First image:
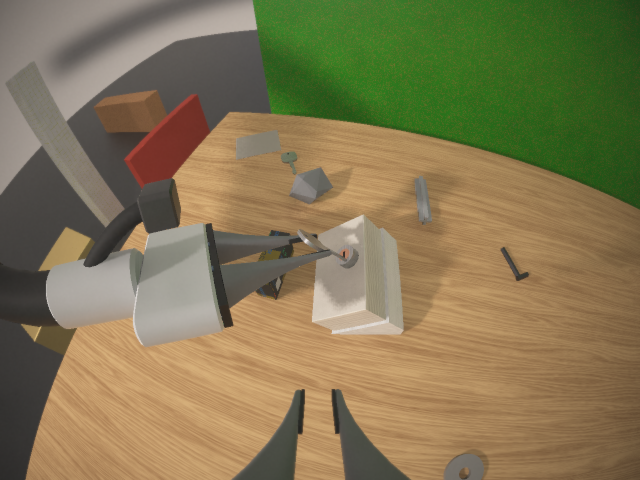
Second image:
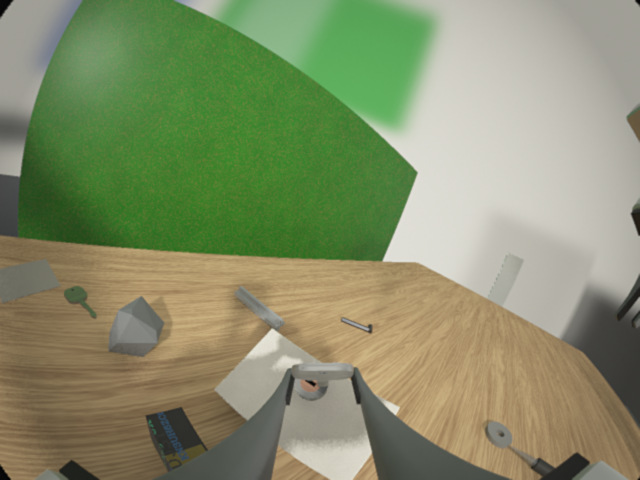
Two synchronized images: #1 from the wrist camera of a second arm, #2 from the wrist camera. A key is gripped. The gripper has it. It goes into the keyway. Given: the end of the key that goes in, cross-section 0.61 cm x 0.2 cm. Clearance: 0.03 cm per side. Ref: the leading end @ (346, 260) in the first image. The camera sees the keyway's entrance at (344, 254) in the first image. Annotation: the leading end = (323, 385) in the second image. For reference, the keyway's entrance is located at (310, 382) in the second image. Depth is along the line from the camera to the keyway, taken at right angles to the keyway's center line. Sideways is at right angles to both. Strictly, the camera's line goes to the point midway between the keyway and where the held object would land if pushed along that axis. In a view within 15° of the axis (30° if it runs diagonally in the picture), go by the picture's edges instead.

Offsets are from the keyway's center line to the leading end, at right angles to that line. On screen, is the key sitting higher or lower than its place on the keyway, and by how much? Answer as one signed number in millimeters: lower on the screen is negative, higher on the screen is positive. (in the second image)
-1.9 mm
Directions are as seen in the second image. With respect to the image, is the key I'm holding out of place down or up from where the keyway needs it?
down
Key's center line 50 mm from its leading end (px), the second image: (322, 369)
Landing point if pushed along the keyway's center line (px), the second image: (323, 385)
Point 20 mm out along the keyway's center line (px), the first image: (330, 244)
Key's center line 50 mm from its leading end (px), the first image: (305, 237)
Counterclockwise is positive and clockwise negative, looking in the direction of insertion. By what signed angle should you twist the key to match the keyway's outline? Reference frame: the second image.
-35.8°
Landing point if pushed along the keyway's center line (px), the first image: (346, 260)
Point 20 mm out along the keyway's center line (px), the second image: (308, 373)
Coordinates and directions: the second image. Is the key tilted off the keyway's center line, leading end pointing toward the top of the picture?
Yes
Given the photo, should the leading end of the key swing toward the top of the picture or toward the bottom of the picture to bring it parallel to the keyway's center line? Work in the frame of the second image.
Down
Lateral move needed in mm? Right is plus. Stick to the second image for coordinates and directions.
-7.2 mm
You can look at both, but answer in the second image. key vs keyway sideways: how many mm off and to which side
7.2 mm, right
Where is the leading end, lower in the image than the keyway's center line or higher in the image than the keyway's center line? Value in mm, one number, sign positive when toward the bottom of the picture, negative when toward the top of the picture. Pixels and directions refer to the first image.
3.1
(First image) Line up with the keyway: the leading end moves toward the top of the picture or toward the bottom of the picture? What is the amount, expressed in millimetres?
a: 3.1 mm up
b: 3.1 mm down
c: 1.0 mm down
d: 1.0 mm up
a
